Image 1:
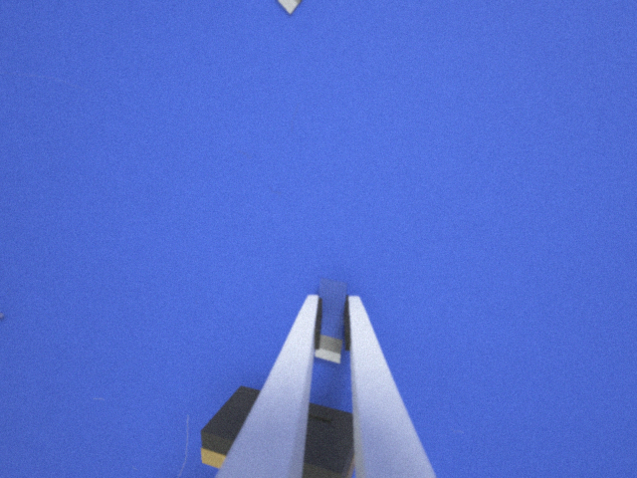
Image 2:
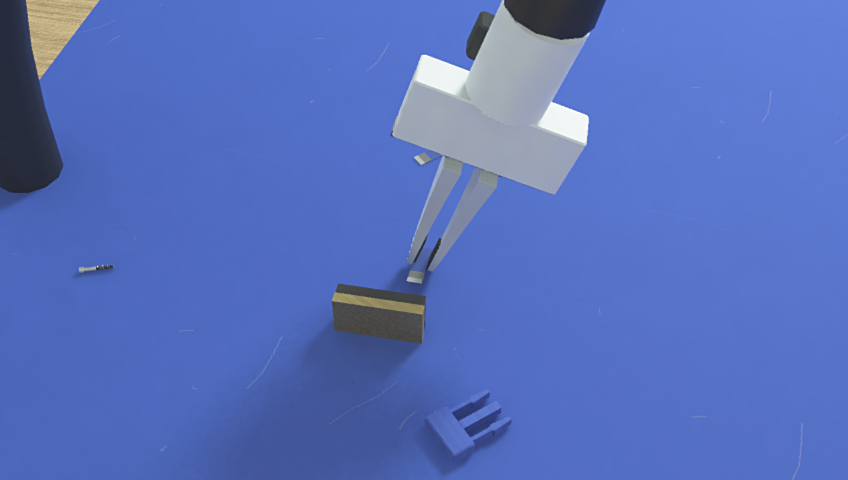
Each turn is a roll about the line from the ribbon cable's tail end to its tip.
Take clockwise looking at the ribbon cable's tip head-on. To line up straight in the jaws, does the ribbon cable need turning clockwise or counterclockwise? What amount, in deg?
clockwise, 19°
